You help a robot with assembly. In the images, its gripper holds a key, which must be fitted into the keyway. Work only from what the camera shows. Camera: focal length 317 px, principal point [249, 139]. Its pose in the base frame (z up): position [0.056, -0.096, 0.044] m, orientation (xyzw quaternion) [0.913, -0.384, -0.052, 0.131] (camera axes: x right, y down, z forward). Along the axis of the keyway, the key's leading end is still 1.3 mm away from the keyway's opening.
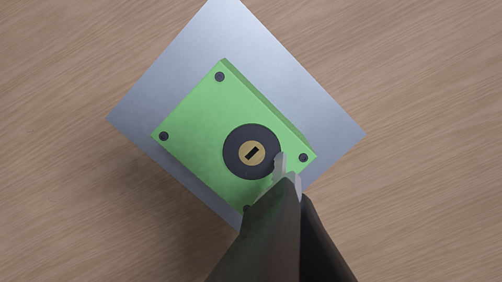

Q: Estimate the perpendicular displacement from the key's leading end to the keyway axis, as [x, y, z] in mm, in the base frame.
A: [-9.6, 10.5, 0.0]

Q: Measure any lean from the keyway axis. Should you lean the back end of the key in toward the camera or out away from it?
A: toward

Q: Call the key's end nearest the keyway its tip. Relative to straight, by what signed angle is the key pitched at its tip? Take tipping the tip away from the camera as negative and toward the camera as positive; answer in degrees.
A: +7°

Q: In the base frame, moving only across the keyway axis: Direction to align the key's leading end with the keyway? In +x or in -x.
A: -x

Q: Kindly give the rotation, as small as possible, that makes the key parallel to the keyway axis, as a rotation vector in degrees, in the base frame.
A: [0, 11, 0]

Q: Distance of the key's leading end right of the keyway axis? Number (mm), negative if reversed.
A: 14.0

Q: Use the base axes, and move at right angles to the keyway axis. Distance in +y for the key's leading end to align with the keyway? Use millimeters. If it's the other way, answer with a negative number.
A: 10.5

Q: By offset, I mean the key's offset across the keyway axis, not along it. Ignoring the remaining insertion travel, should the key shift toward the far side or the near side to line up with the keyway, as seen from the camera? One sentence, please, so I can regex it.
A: It should shift toward the near side.

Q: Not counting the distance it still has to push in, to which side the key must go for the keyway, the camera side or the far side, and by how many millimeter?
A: To the camera side, 3.0 mm.

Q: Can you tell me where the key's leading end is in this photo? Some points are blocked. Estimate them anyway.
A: [279, 154]

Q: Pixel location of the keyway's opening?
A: [251, 153]

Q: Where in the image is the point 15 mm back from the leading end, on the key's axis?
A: [278, 169]

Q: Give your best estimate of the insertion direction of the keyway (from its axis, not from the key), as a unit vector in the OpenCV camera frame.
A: [0.00, -0.28, 0.96]

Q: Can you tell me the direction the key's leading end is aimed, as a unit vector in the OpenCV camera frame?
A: [0.13, -0.41, 0.90]

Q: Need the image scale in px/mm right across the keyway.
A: 1.9

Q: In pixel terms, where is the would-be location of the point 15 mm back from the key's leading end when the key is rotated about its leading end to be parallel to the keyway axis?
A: [282, 165]

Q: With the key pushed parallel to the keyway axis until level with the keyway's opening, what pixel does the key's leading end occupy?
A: [279, 154]

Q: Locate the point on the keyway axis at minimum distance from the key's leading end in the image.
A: [251, 154]
